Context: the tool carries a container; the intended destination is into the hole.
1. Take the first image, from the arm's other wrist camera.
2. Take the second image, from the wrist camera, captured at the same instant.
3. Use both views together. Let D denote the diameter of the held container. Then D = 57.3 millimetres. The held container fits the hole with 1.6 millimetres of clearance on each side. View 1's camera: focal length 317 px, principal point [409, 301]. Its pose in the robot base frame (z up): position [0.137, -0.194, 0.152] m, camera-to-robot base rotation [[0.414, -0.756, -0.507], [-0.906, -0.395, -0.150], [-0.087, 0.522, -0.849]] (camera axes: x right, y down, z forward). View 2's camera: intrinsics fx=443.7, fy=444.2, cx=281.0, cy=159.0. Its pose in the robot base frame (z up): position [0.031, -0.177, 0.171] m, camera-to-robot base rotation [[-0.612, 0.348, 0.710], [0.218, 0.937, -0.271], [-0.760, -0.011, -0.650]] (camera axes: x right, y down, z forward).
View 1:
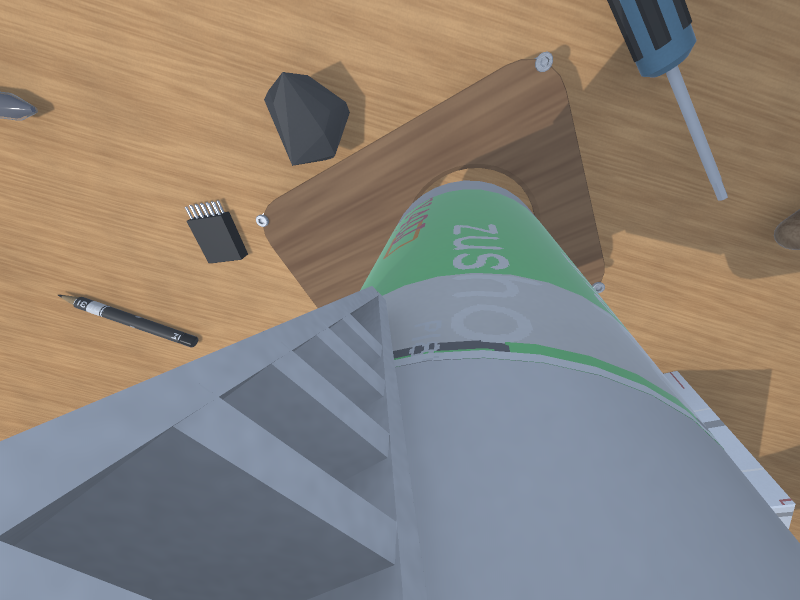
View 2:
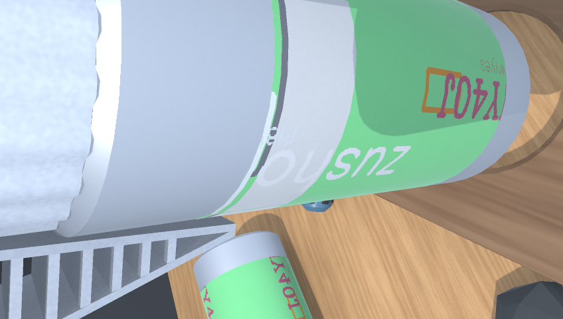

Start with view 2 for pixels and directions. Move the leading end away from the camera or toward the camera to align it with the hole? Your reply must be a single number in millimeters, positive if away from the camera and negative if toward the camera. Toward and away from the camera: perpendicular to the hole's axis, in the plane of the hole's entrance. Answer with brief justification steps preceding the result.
View 2: leading end at [439, 96], hole at [479, 90]
View 1: leading end at [463, 256], hole at [470, 235]
Let g be the gap along the axis, d the offset away from view 2's camera, and s the offset downward in view 2
s ≈ 5.0 mm
In view 2 it looks 11.2 mm out along the axis: 0.45 g + 0.89 d - 0.03 s = 11.2
In view 1 it looks -4.3 mm across the axis (right is positive): 0.99 d - 0.17 s = -4.3
Solving: g = 32.1 mm, d = -3.5 mm
Answer: 3.5
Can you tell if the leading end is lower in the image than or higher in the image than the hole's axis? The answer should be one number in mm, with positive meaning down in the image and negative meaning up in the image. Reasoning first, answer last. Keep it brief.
Leading end at [439, 96], hole at [479, 90]
Gap along the axis ≈ 32.1 mm
Pushed straight in, it lands at [484, 105]
Its miss has a component of 13.6 px down in the image
Scale that way ≈ 2.71 px/mm
Offset = 13.6 / 2.71 = 5.0 mm
Answer: 5.0
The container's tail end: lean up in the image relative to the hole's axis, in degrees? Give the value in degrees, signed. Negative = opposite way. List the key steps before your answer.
Leading end at [439, 96]
50 mm back along its center line: [339, 85]
If it were straight, that would be at [338, 76]
The difference has a component of 9.0 px down in the image
At about 3.94 px/mm, that's 9.0 / 3.94 = 2.3 mm
Its tail end leans asin(2.3 / 50) = 3° that way, so its leading end points up in the image
Answer: -3
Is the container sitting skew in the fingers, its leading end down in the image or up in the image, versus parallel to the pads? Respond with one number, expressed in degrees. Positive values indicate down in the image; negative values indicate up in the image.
-3
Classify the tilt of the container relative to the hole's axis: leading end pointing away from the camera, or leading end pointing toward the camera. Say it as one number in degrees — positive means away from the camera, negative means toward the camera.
1
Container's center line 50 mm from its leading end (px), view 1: [467, 329]
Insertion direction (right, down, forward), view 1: [0.09, -0.52, 0.85]
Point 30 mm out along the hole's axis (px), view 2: [438, 80]
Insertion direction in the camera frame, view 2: [0.76, 0.01, 0.65]
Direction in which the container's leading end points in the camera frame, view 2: [0.75, -0.04, 0.66]
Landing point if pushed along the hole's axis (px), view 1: [459, 229]
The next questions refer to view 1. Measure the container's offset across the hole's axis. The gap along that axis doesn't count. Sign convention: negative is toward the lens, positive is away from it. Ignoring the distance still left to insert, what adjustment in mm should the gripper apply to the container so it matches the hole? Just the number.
4.2
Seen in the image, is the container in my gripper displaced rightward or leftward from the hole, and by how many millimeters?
Leftward, 4.5 mm
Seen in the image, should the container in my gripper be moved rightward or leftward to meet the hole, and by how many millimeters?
Rightward, 4.5 mm
